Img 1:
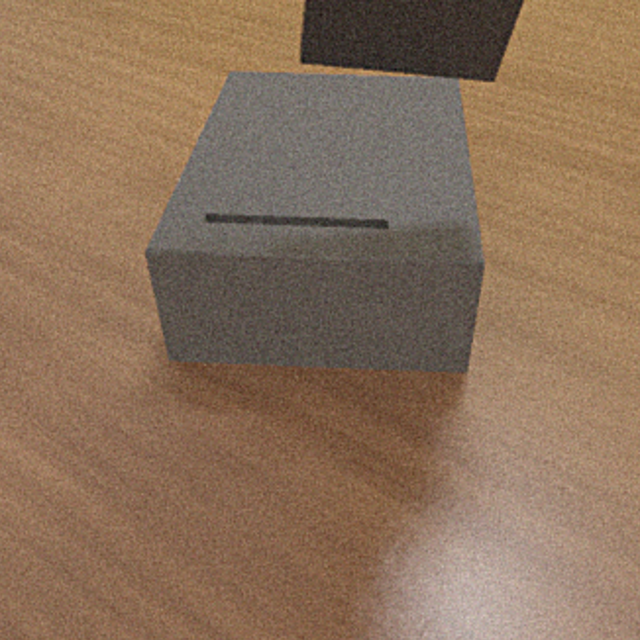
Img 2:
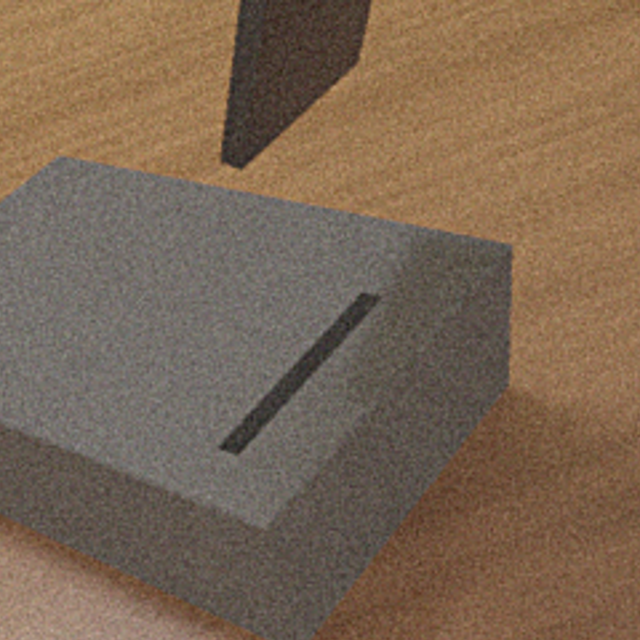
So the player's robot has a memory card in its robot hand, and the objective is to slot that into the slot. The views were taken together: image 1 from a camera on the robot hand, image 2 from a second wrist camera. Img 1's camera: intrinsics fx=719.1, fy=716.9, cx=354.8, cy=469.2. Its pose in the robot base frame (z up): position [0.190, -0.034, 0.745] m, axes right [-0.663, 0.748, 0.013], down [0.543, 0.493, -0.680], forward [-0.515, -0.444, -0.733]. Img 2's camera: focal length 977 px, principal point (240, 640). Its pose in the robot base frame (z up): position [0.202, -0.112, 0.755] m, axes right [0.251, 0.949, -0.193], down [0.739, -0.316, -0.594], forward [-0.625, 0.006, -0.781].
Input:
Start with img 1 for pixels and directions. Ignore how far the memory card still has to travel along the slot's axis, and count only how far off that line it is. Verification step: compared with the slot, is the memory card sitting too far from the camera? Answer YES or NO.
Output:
YES
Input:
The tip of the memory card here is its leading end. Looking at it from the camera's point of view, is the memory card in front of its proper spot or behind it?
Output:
behind
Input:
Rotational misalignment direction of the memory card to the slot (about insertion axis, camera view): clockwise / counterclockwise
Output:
counterclockwise
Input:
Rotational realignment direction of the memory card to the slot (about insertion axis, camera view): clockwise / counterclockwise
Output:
clockwise
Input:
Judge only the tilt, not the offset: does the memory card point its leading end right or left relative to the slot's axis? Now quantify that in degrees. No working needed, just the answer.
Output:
8° left
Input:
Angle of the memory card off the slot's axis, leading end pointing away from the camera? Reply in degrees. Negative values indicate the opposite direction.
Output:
17
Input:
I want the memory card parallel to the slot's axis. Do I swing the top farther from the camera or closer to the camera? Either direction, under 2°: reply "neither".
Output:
Farther
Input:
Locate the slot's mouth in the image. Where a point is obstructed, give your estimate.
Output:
(296, 221)
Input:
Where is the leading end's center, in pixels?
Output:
(398, 68)
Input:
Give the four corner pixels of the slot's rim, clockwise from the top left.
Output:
(206, 213), (388, 219), (388, 229), (203, 222)
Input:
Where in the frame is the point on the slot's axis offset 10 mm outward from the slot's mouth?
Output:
(292, 144)
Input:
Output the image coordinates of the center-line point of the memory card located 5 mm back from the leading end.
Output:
(407, 28)
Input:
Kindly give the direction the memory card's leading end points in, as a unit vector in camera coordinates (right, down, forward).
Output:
[-0.16, 0.42, 0.89]
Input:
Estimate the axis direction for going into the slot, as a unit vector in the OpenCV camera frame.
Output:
[-0.01, 0.68, 0.73]
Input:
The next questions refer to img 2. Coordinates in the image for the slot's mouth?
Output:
(304, 368)
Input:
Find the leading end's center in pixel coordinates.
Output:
(293, 110)
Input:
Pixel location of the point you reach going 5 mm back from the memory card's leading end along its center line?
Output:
(304, 50)
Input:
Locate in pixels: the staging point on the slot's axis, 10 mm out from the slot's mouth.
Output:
(287, 273)
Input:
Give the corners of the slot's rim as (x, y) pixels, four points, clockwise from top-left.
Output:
(362, 291), (384, 296), (238, 455), (216, 448)
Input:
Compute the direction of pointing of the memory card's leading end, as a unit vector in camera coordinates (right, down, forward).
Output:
[-0.14, 0.57, 0.81]
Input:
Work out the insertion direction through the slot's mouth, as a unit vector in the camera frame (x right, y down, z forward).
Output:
[0.19, 0.59, 0.78]
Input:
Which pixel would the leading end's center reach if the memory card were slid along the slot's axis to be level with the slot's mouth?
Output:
(318, 278)
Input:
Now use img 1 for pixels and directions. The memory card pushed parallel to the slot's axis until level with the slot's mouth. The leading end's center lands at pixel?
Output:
(391, 200)
